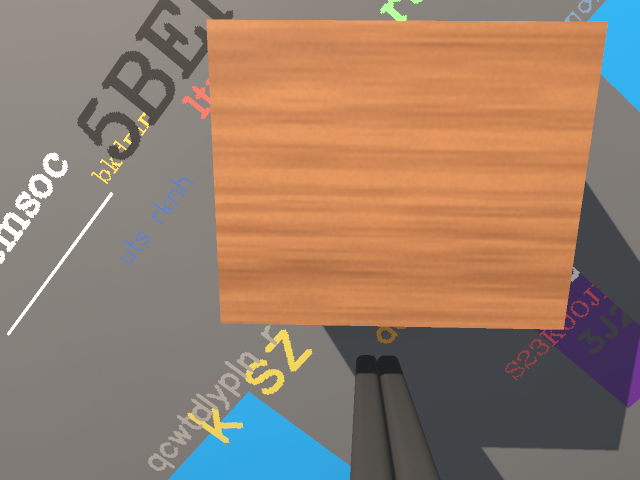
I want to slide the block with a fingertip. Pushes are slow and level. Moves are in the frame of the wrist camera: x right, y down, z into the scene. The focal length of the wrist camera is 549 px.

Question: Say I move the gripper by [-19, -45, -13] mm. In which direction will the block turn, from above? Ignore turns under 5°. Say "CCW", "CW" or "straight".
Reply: CW
